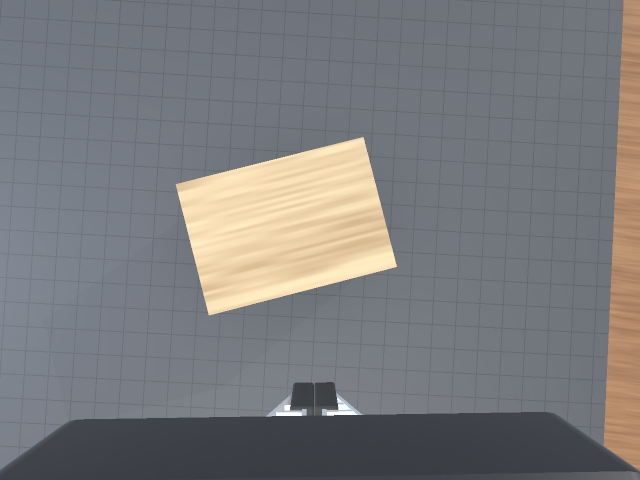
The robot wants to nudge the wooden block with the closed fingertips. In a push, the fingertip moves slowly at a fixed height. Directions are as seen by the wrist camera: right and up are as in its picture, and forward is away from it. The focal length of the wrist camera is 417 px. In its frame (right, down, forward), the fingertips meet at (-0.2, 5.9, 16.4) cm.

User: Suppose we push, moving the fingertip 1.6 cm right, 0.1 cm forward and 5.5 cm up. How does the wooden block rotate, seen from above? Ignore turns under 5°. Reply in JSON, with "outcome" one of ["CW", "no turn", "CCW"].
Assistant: {"outcome": "CCW"}

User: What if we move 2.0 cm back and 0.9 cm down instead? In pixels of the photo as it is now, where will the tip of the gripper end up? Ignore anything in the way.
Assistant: (313, 436)
